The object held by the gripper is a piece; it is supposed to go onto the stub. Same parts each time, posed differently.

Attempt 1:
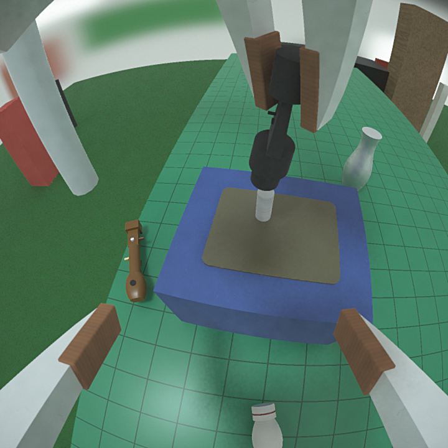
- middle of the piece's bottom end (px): (264, 179)
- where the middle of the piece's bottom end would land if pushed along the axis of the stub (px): (263, 194)
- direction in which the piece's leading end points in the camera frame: [-0.03, 0.45, 0.89]

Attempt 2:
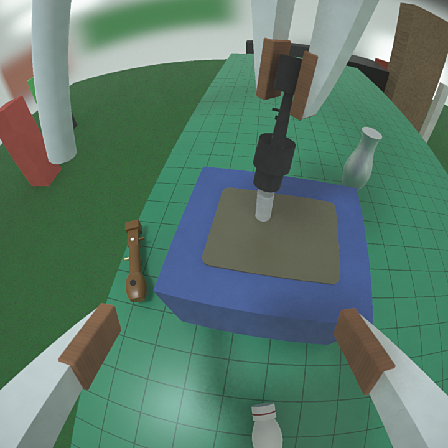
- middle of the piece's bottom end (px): (266, 184)
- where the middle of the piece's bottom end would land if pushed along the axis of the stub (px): (265, 192)
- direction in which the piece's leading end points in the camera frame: [-0.11, 0.72, 0.69]

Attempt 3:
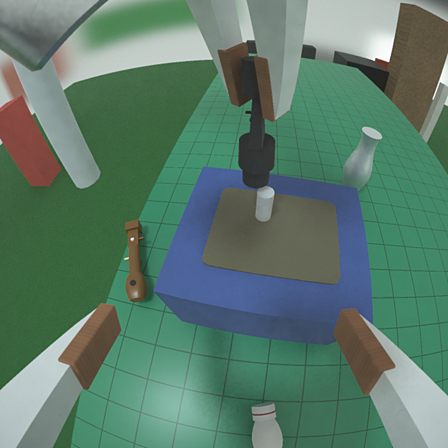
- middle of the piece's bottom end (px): (255, 180)
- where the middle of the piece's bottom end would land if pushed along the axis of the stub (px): (255, 183)
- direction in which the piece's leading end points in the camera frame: [0.06, 0.63, 0.77]

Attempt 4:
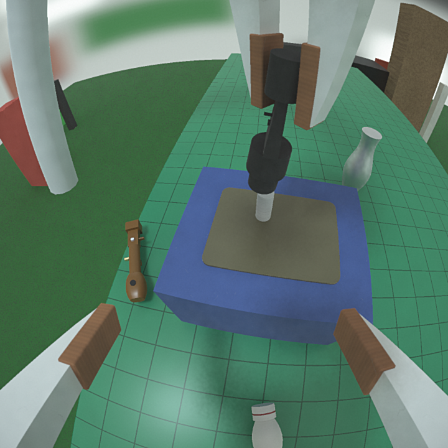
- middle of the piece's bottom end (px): (262, 183)
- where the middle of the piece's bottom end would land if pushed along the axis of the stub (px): (260, 197)
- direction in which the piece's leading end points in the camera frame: [-0.03, 0.50, 0.86]

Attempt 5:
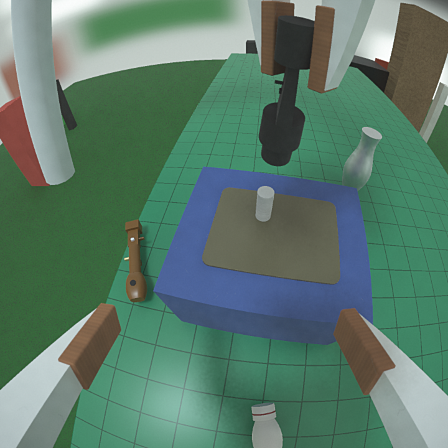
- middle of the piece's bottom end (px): (275, 155)
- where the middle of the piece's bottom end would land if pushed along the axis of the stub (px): (271, 188)
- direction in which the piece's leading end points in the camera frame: [0.03, 0.44, 0.90]

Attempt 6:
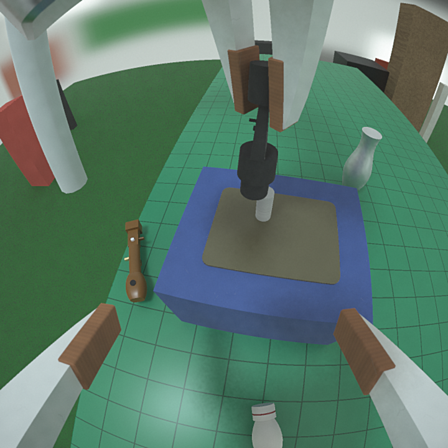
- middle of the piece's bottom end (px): (253, 191)
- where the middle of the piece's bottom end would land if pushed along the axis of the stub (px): (253, 195)
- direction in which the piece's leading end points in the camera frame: [-0.01, 0.64, 0.77]

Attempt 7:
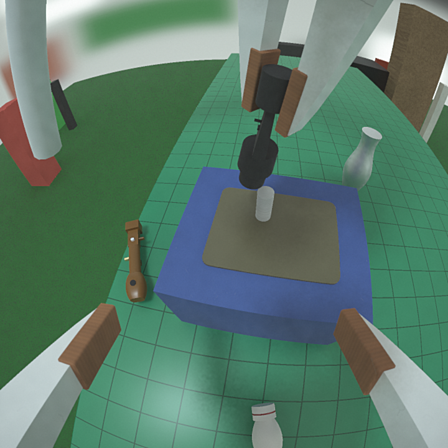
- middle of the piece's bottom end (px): (251, 179)
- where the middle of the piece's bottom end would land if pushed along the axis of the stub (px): (251, 181)
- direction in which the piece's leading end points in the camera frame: [-0.08, 0.47, 0.88]

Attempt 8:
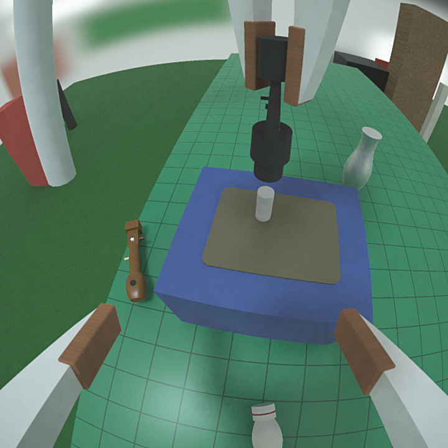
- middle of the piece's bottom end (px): (268, 173)
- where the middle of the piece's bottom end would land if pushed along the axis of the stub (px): (265, 192)
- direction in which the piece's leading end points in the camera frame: [0.05, 0.59, 0.80]
